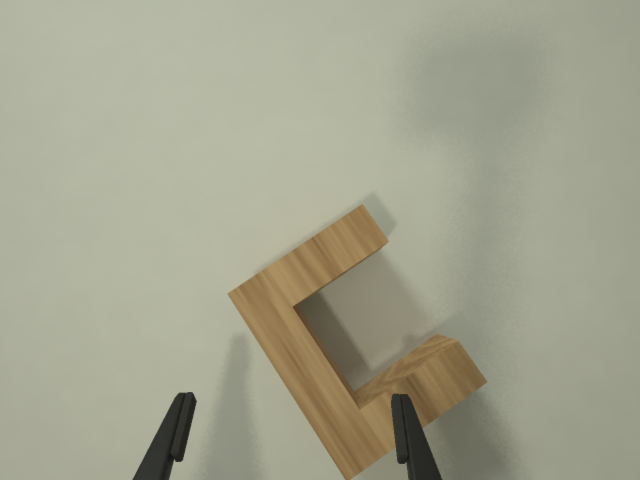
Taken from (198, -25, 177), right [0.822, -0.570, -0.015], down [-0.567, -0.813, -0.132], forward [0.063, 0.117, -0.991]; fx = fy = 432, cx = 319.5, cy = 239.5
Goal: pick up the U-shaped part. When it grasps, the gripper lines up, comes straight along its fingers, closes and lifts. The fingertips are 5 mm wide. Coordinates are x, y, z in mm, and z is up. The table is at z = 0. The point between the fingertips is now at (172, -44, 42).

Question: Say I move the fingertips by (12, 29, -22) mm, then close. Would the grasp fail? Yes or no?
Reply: No

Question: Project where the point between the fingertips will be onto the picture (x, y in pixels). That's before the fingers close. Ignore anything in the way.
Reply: (281, 294)

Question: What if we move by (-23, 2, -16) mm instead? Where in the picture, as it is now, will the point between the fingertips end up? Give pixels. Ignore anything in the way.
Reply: (236, 419)

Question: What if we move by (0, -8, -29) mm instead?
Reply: (311, 397)

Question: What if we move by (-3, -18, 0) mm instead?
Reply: (319, 453)

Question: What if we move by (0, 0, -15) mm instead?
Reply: (296, 386)
